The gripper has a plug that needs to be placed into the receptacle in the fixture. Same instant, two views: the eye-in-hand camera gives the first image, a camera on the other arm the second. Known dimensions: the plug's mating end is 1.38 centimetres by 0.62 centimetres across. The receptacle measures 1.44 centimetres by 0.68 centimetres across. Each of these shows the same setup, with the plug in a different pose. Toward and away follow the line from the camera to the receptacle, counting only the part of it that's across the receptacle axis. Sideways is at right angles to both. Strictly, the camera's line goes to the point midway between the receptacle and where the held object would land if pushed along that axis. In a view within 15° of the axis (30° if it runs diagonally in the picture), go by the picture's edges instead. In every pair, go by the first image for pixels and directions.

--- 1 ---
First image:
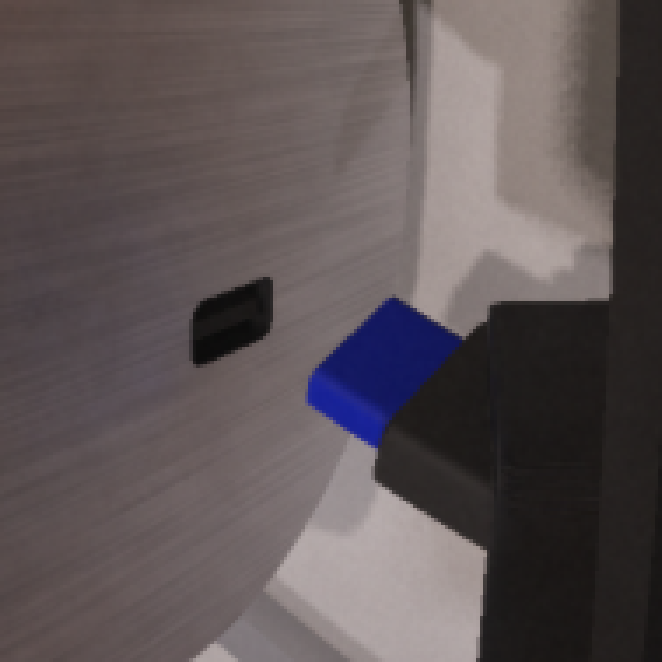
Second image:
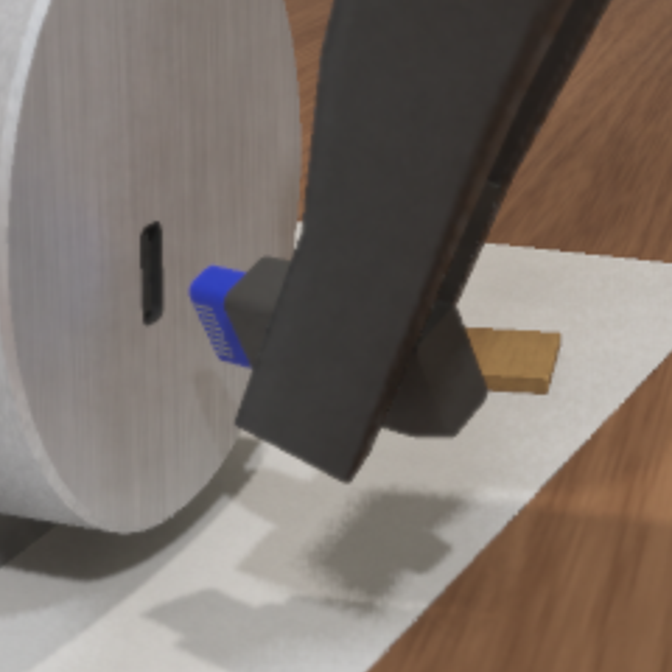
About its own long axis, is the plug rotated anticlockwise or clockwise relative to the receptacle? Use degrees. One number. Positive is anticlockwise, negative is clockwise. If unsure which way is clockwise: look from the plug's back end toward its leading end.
27
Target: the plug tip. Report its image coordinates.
(350, 348)
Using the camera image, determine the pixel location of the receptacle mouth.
(234, 320)
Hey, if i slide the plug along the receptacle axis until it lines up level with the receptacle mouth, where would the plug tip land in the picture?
(257, 325)
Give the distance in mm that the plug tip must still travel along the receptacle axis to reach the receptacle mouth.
10.5 mm

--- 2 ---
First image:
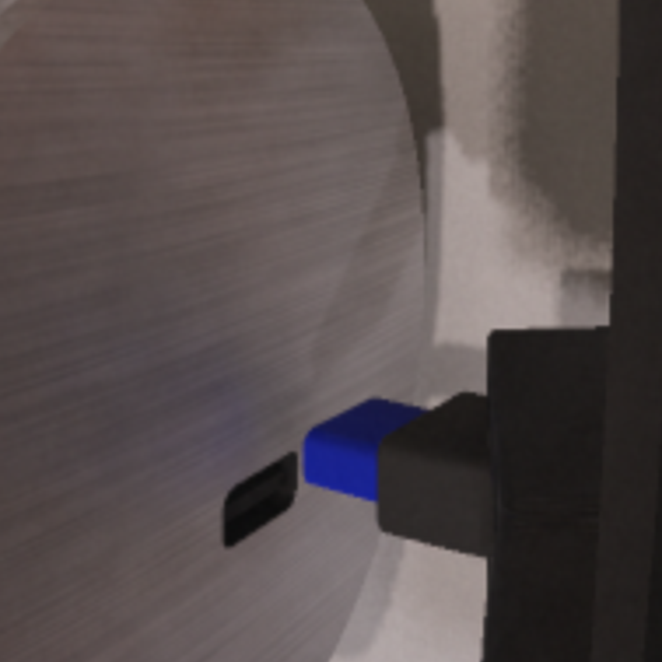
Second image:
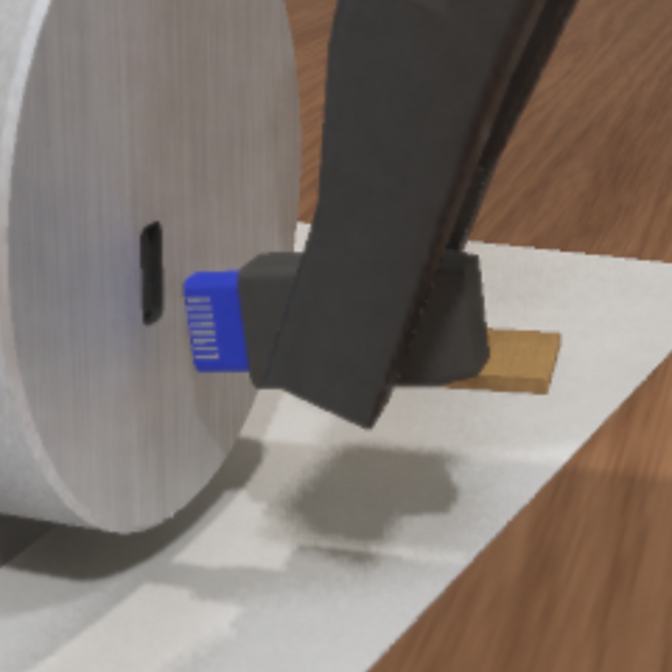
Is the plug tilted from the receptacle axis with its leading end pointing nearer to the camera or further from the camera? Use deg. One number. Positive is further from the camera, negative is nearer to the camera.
7
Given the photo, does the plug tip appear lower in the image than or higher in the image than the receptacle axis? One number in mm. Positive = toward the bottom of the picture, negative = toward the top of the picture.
-8.2
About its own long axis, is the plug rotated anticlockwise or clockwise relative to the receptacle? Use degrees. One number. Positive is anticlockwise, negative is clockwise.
1
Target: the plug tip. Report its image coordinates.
(341, 438)
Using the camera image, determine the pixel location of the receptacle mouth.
(261, 498)
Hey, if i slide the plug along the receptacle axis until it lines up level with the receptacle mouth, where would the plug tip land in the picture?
(304, 429)
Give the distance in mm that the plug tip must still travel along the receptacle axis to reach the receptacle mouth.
4.2 mm

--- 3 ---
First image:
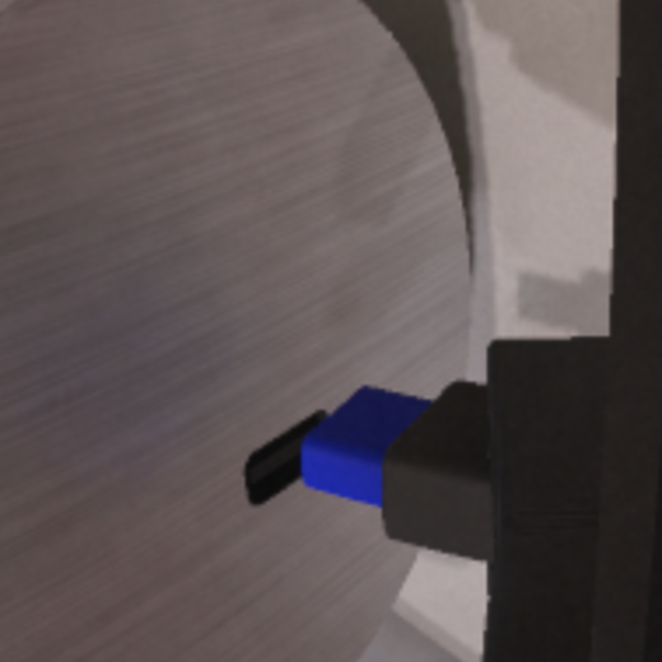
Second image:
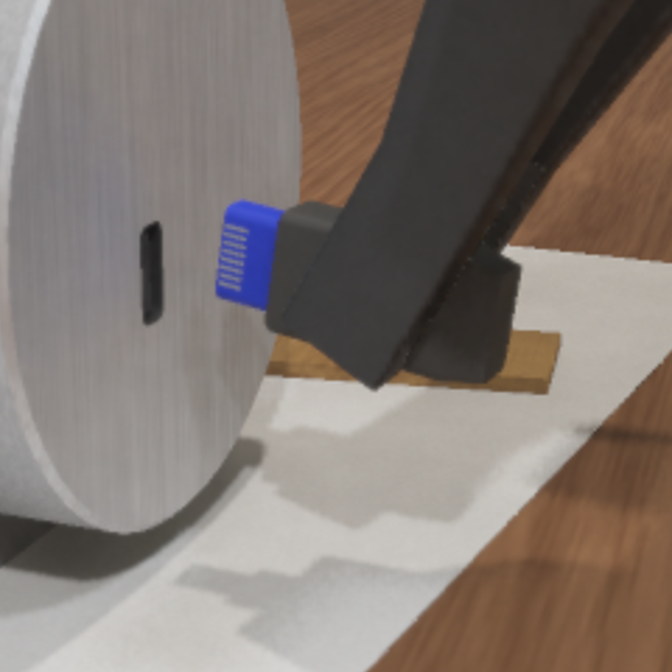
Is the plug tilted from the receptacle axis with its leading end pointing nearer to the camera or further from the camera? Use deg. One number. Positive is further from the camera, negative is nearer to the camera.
-9
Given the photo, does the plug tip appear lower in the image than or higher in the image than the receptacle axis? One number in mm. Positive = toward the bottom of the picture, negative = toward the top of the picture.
-3.8
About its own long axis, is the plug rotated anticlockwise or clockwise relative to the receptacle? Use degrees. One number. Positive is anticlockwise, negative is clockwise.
-1
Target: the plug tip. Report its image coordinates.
(335, 434)
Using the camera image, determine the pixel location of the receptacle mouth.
(290, 457)
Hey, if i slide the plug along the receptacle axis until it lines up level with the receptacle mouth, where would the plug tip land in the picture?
(266, 412)
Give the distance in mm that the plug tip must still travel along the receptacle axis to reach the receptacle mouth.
8.7 mm

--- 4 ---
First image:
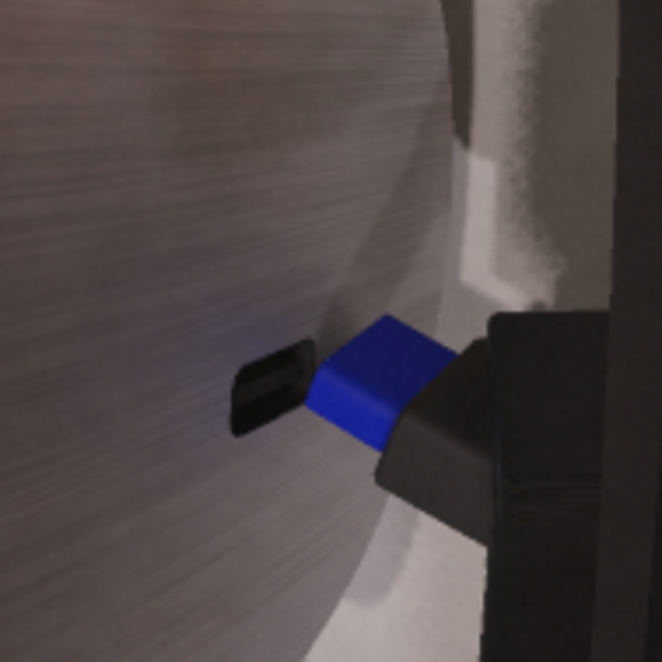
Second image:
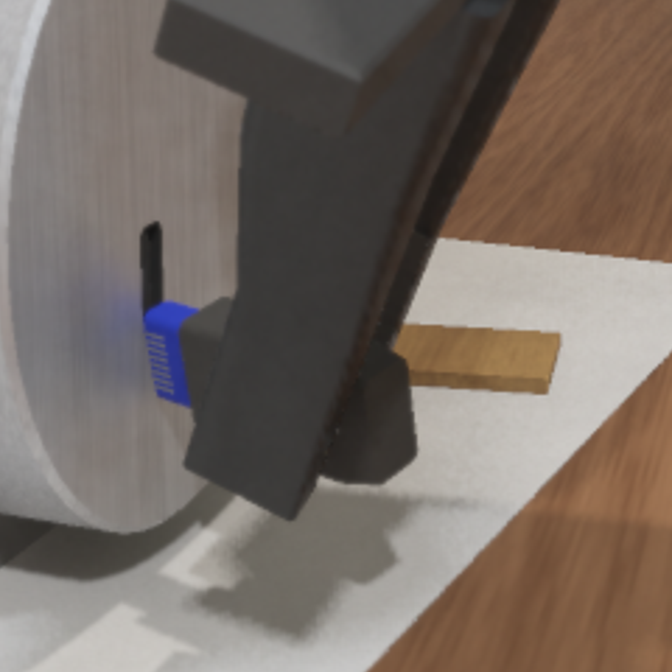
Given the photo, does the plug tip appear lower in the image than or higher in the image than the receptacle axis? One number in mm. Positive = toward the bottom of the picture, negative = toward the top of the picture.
-4.2
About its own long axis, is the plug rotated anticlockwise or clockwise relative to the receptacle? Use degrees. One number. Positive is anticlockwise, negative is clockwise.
12
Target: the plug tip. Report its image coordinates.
(347, 358)
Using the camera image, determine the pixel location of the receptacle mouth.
(275, 386)
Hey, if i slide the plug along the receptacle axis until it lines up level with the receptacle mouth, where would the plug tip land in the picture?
(334, 355)
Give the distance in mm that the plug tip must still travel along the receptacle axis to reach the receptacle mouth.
1.4 mm

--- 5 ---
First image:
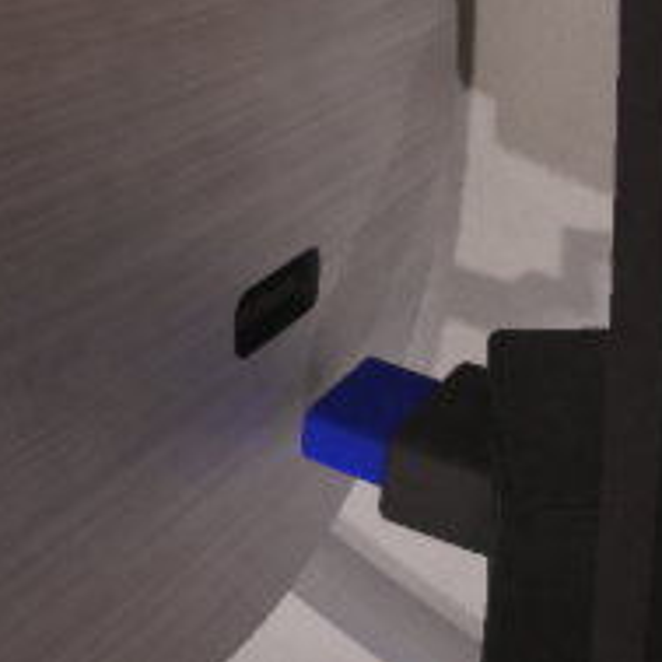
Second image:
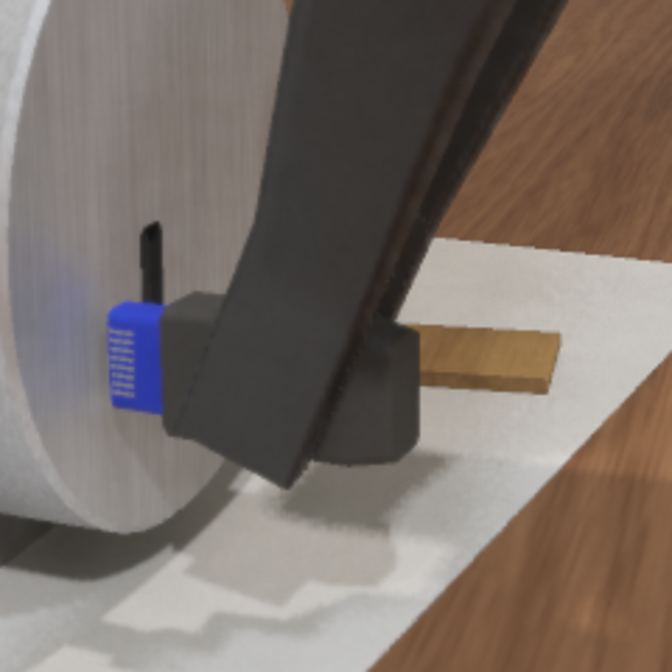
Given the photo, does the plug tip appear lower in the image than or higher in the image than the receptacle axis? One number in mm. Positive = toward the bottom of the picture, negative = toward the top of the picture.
7.8
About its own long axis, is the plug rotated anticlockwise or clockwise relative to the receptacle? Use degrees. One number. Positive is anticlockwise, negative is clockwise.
0
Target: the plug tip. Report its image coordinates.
(336, 404)
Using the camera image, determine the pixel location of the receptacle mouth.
(279, 301)
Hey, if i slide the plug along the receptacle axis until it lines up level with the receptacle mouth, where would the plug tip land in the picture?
(316, 398)
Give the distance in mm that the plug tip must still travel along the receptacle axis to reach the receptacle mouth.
2.2 mm

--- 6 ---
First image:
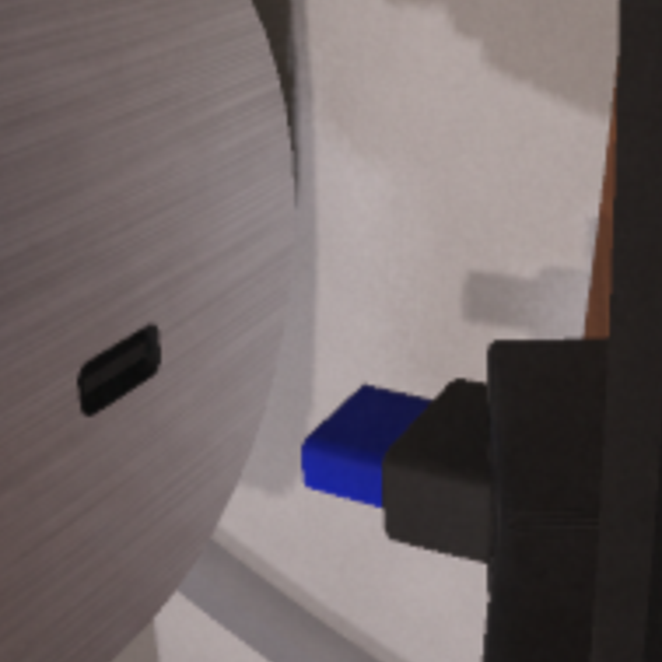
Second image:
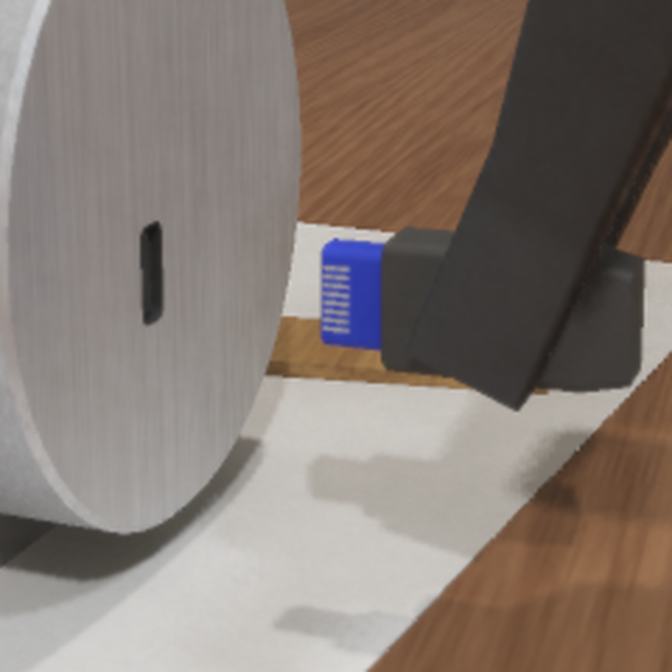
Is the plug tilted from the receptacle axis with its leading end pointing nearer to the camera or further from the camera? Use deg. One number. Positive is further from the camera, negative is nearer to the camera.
0
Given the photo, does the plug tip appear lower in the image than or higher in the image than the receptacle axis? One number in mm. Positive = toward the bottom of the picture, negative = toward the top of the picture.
0.0
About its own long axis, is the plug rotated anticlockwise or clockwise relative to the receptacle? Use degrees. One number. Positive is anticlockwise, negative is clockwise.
0
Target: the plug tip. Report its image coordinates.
(335, 434)
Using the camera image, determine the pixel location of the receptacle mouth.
(121, 369)
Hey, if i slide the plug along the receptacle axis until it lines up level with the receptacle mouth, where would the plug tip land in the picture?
(121, 369)
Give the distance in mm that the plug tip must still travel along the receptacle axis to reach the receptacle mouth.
26.1 mm
